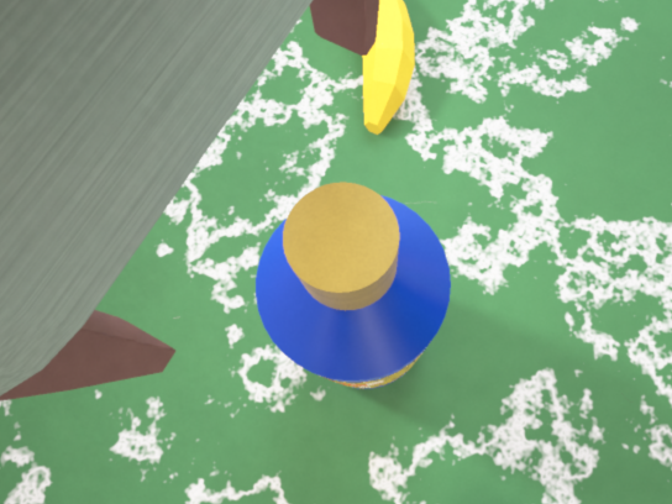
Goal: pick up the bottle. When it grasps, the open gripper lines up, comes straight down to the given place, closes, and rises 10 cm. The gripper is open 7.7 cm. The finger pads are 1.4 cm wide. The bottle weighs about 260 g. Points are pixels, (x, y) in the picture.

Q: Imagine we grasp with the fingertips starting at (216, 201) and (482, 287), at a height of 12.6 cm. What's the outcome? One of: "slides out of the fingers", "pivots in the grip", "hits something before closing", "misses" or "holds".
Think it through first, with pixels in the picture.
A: Way in: clear.
The fingers overlap it by 1.4 cm from their tips.
Width at the pads: 2.7 cm
Once gripped, the pads press on it head-on.
Weight: about 260 g
Center of mass: (359, 306), 0.3 cm horizontally from the middle of where it's gripped
The pads can hold that.
Answer: holds
